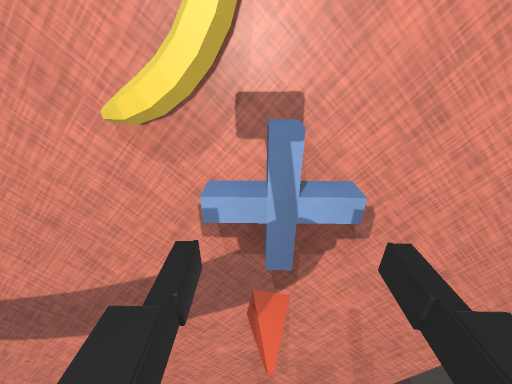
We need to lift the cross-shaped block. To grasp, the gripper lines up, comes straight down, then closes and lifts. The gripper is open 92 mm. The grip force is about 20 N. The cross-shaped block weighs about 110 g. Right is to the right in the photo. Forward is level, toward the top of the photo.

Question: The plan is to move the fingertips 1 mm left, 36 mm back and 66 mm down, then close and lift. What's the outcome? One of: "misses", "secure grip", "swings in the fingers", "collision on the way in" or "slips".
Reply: secure grip
